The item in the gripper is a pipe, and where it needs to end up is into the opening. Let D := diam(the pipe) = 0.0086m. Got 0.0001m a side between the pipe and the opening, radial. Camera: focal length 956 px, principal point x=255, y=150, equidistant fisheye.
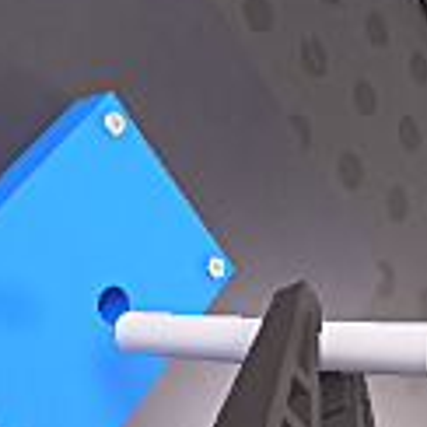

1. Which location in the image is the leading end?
x=130, y=332

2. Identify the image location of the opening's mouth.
x=114, y=305

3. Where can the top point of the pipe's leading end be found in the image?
x=130, y=311

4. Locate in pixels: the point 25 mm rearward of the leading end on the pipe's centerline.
x=218, y=339

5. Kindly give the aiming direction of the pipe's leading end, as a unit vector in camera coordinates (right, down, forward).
[-0.76, 0.08, 0.64]

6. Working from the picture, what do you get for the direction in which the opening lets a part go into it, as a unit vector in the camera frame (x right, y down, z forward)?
[-0.72, 0.13, 0.68]

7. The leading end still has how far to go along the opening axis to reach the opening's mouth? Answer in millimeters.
12.8 mm

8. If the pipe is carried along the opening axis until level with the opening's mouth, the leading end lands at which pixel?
x=93, y=331

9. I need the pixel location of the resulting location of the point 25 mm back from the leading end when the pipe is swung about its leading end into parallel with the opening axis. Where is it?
x=213, y=333

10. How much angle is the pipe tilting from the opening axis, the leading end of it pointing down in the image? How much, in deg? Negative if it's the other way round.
-3

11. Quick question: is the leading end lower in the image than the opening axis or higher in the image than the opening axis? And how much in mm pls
5.8 mm lower

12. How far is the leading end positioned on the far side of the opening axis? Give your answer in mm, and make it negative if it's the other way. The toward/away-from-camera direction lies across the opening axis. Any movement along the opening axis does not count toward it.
-5.7

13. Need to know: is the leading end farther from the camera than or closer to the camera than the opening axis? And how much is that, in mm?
5.7 mm closer

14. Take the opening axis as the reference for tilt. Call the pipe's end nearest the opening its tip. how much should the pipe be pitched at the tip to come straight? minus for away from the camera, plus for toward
-3°
